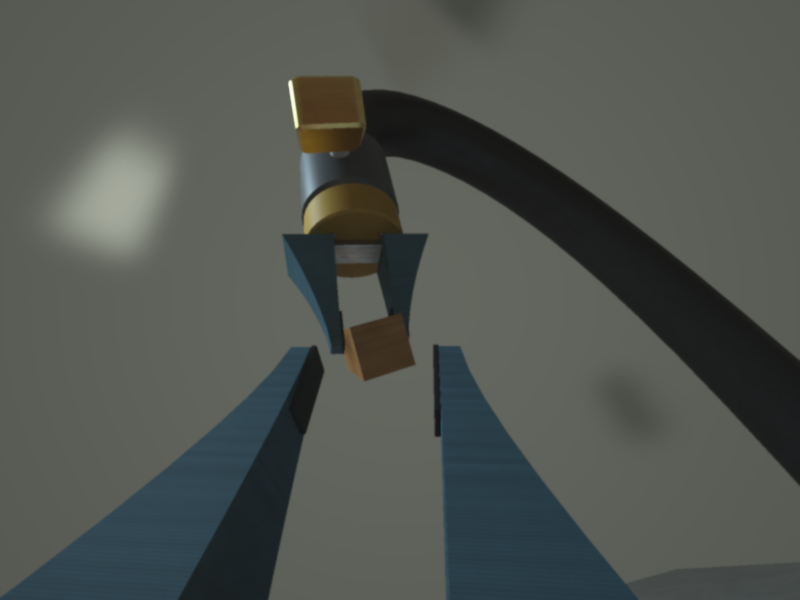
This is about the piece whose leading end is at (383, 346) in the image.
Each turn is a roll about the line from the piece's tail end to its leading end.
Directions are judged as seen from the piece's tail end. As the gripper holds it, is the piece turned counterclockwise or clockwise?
Clockwise
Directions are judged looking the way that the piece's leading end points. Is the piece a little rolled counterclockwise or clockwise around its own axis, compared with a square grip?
Clockwise
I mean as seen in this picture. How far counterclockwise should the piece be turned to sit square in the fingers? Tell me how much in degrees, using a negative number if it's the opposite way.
-12
